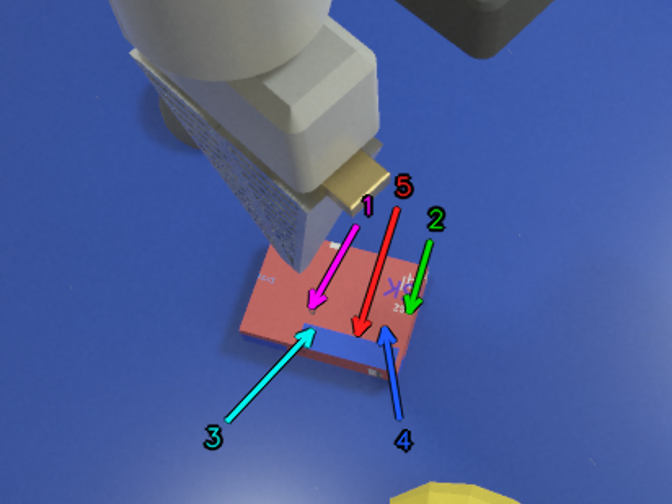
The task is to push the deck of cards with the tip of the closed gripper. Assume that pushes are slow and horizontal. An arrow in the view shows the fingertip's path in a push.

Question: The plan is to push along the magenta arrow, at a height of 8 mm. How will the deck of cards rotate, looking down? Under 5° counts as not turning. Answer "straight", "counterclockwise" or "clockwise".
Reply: counterclockwise
